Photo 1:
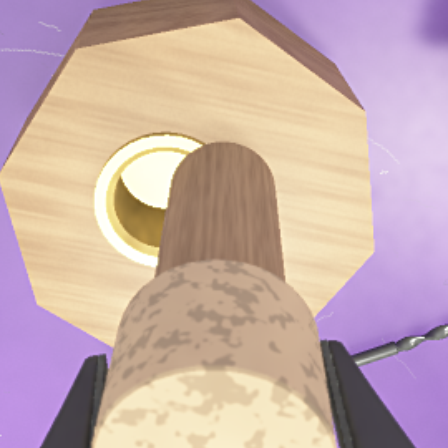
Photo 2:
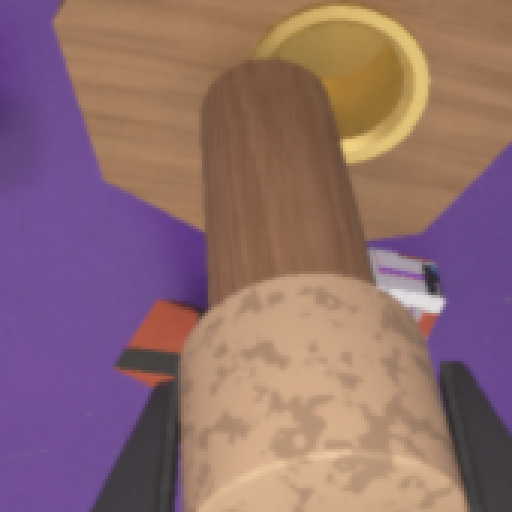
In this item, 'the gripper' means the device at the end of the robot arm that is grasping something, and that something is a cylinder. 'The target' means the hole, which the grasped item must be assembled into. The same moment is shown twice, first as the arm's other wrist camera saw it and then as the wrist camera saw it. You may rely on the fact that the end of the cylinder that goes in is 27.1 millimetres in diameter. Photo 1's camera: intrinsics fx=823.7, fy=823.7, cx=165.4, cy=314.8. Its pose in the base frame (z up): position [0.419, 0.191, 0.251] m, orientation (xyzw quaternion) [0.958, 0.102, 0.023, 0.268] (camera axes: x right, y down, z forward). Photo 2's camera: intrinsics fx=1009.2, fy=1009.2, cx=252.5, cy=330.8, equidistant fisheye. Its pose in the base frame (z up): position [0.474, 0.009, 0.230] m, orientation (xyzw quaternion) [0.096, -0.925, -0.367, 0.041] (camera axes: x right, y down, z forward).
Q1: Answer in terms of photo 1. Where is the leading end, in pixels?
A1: (222, 192)
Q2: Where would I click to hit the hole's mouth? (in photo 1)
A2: (165, 204)
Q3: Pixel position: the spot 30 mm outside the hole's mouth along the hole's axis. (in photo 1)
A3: (163, 256)
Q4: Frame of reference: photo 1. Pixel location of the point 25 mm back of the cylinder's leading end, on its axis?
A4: (220, 235)
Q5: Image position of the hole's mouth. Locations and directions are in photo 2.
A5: (337, 88)
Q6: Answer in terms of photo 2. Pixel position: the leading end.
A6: (266, 116)
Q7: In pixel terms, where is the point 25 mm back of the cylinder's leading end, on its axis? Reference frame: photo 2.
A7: (276, 186)
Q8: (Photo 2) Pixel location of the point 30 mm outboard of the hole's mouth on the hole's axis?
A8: (350, 170)
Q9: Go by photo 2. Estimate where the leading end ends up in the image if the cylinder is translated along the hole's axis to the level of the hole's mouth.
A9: (265, 108)
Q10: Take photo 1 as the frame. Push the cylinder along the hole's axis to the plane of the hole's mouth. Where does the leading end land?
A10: (221, 187)
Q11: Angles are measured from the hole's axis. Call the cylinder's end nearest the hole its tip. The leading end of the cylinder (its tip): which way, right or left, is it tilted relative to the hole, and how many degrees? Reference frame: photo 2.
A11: Left, 3°
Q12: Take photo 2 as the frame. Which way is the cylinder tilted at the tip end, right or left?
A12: Left
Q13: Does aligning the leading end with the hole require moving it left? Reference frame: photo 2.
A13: no
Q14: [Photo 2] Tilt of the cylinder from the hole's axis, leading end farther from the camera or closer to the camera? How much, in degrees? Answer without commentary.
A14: 0 degrees
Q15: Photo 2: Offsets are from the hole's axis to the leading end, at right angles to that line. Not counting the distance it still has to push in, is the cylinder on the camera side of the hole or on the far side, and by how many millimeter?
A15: On the far side, 3.2 mm.
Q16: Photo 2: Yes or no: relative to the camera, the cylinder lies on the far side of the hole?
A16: Yes
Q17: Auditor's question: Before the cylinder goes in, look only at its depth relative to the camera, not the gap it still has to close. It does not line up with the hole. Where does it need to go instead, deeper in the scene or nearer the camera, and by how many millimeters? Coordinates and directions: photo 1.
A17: Deeper in the scene, 4.0 mm
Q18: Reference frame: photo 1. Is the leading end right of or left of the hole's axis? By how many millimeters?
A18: 14.9 mm right
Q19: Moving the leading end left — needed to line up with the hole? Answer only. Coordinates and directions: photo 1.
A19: yes
